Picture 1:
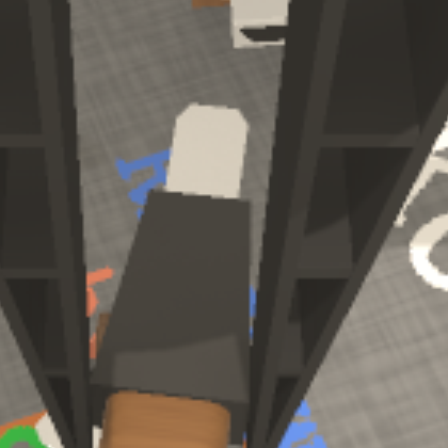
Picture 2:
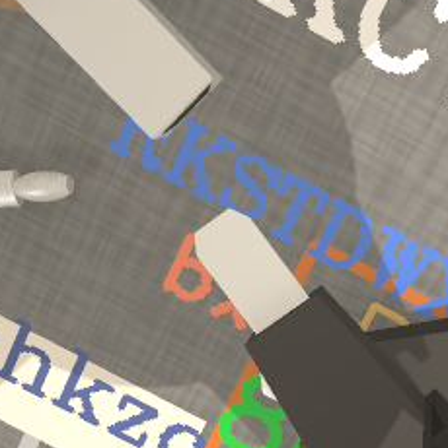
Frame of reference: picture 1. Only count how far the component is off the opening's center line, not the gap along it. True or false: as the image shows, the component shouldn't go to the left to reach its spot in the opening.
True
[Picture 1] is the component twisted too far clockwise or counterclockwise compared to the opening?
clockwise
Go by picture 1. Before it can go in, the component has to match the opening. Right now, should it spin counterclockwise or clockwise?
counterclockwise
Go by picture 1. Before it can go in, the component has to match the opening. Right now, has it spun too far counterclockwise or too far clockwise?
clockwise
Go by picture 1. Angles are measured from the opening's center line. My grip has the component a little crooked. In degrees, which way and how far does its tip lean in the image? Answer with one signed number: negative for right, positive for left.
-8°
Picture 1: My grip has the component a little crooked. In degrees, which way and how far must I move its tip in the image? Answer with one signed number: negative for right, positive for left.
8°
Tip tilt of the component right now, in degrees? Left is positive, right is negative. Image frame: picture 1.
-8°
